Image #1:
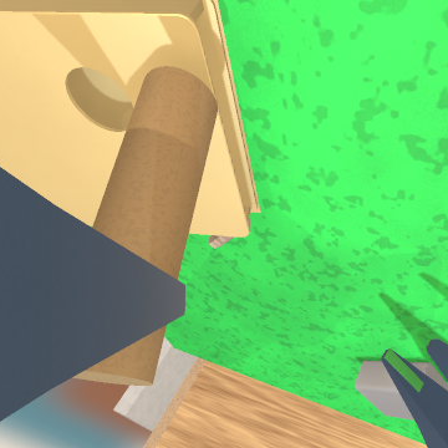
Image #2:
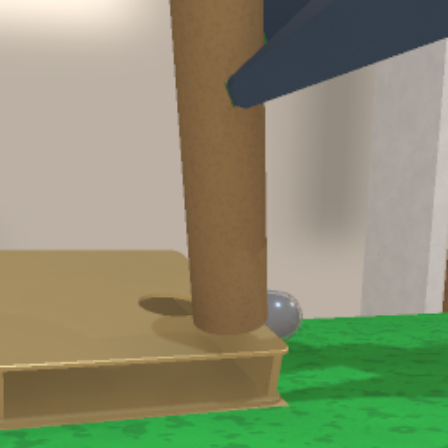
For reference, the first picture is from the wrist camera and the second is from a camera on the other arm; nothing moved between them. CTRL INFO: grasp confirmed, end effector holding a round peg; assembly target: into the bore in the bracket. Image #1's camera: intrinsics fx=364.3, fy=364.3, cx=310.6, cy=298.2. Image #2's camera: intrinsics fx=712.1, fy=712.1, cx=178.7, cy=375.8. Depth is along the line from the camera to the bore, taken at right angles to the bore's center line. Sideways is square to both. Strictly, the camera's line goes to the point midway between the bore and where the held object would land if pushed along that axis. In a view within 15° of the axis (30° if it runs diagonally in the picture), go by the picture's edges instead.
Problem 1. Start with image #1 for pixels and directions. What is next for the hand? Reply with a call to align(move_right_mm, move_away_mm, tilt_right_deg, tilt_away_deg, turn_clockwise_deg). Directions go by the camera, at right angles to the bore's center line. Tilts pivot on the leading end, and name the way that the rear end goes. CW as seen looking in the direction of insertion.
align(-18.3, 31.1, -10, -6, 0)
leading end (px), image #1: [181, 100]
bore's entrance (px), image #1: [101, 102]
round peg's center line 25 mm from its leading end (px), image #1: [163, 161]
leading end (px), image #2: [230, 317]
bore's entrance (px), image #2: [170, 304]
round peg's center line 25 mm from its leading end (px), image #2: [226, 241]
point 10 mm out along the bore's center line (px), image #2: [173, 277]
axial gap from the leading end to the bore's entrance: 8.5 mm
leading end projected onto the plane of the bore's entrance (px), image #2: [226, 343]
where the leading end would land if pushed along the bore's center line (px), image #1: [189, 86]

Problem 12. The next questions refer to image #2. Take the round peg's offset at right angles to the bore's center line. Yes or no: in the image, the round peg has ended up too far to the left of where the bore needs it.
No
